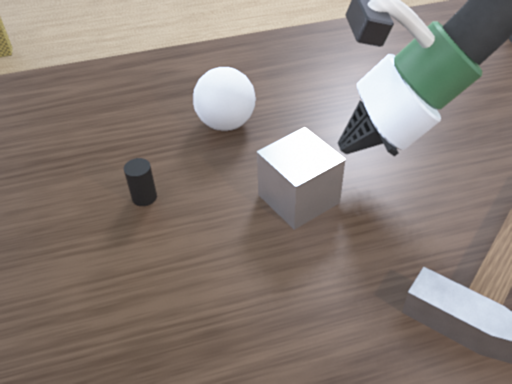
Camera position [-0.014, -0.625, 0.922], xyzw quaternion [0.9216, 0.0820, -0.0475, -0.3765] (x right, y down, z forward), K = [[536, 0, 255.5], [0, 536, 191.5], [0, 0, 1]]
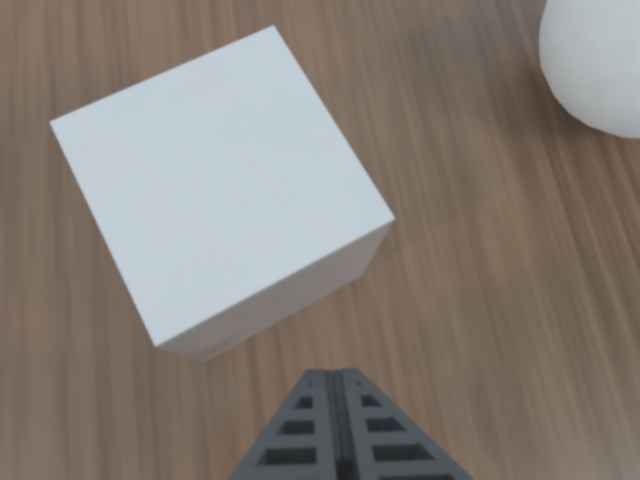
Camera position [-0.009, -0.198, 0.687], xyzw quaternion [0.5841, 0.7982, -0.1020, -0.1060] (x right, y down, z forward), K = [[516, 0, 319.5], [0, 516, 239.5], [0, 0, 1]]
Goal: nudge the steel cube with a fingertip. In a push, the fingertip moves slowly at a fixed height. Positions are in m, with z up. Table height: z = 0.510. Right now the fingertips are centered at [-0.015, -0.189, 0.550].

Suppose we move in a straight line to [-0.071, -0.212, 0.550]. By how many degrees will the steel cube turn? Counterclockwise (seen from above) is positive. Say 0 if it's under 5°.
34

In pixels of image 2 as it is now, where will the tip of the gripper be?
[313, 166]

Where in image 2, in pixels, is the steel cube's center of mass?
[234, 212]
